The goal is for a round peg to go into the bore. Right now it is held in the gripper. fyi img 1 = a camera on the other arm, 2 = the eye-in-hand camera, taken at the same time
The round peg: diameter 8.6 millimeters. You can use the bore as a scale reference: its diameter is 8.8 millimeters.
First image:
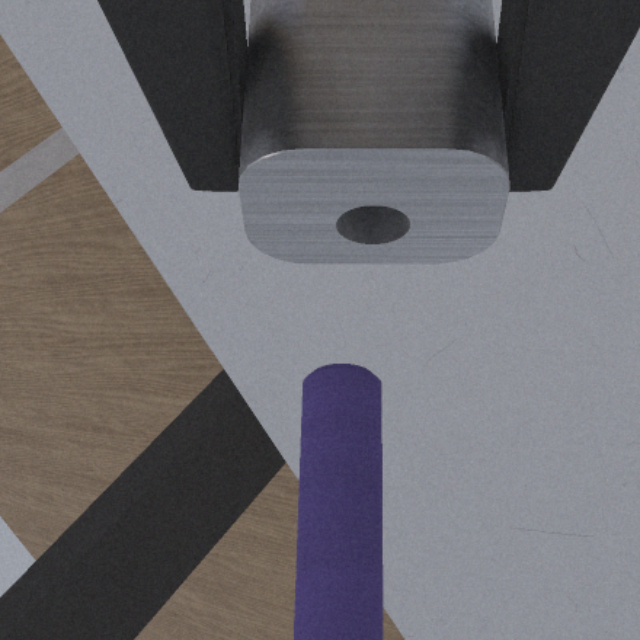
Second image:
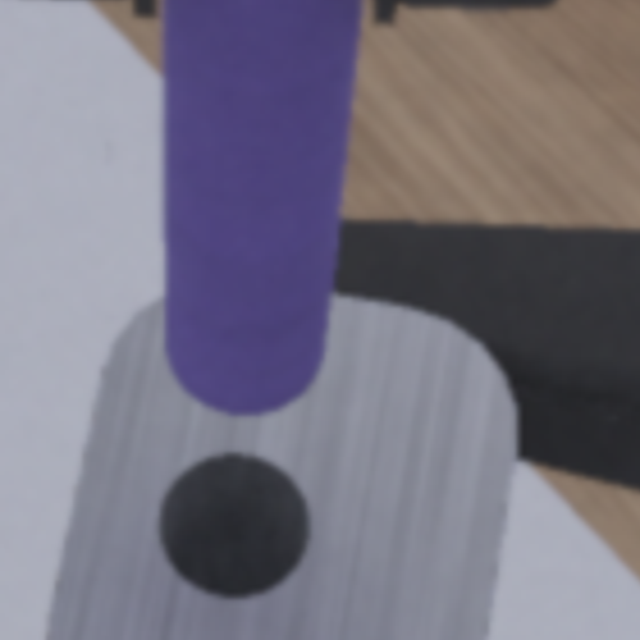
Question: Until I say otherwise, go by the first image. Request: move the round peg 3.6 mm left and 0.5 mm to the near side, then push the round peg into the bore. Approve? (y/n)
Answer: No. That move goes the wrong way. Move the round peg 3.6 mm right and 0.5 mm to the near side. Then slide it straight in.
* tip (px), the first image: (342, 375)
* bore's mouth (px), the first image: (373, 225)
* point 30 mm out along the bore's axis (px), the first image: (376, 474)
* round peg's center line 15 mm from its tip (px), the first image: (340, 513)
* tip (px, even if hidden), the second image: (245, 347)
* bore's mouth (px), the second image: (234, 525)
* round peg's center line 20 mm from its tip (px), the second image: (253, 189)
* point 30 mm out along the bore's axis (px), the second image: (248, 332)
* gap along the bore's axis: 18.8 mm
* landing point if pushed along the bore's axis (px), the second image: (236, 465)
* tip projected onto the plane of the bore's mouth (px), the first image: (342, 227)
